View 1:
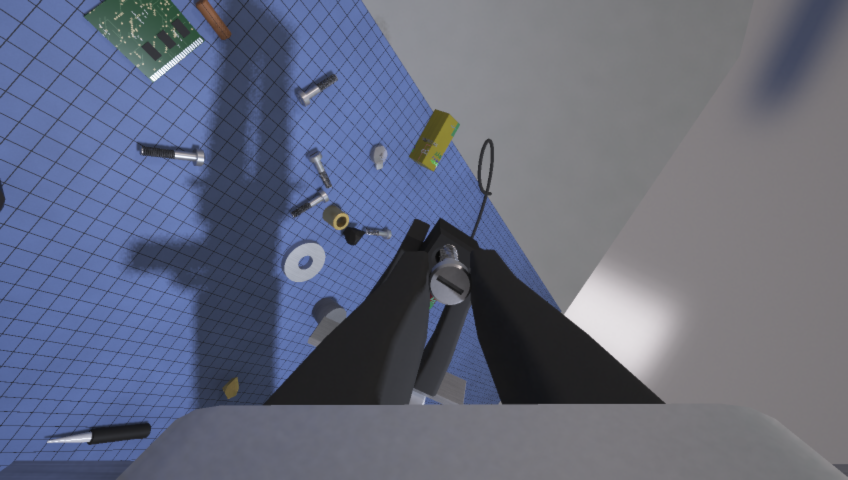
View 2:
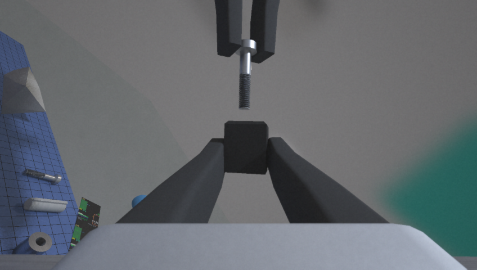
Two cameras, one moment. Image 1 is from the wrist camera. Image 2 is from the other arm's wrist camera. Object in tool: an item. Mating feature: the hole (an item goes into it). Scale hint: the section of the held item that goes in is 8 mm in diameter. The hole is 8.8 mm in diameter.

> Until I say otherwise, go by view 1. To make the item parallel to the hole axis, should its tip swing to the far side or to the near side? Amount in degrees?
0 degrees

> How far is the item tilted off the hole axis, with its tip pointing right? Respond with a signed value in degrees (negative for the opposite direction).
0

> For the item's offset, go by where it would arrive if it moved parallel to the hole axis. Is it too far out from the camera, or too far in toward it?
Too far in toward the camera, 5.6 mm.
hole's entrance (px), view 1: [444, 258]
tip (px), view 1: [448, 252]
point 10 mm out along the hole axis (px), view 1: [444, 264]
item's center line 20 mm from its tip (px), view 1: [449, 264]
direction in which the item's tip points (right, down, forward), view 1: [0.05, -0.22, 0.97]
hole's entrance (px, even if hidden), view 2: [244, 122]
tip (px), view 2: [244, 109]
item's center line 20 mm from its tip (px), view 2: [244, 79]
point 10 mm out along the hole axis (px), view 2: [245, 107]
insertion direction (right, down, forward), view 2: [-0.03, 1.00, -0.05]
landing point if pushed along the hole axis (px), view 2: [243, 123]
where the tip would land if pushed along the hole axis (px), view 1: [448, 247]

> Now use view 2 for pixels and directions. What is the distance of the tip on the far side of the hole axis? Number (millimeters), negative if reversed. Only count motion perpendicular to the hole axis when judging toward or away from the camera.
6.0
